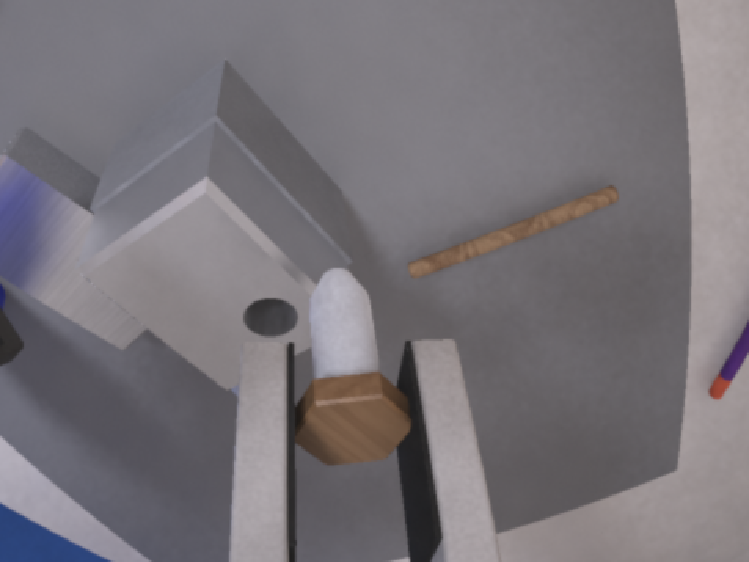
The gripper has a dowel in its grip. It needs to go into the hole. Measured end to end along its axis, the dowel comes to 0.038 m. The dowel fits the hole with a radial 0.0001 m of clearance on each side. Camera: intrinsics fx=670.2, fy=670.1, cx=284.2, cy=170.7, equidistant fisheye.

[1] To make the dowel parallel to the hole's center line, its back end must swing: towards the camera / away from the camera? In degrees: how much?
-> Away, 1°
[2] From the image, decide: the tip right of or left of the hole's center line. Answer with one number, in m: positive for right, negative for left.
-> 0.0139
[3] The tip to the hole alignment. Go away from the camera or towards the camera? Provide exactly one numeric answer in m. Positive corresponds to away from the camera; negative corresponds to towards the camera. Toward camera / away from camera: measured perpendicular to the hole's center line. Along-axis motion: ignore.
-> 0.0118
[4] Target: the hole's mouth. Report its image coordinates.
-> [270, 318]
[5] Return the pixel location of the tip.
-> [337, 280]
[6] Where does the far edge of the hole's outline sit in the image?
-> [272, 336]
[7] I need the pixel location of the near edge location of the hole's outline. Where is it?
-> [268, 298]
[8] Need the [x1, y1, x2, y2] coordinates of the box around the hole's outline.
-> [243, 298, 298, 336]
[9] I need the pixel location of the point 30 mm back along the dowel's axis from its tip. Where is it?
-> [349, 396]
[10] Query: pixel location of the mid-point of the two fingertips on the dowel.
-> [346, 378]
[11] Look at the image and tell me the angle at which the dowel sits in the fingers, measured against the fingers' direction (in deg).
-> 4°
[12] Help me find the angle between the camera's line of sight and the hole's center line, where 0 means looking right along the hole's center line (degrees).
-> 45°
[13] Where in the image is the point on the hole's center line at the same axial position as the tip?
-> [270, 325]
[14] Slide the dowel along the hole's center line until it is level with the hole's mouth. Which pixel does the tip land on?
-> [336, 272]
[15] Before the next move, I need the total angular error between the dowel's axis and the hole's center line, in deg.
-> 1°
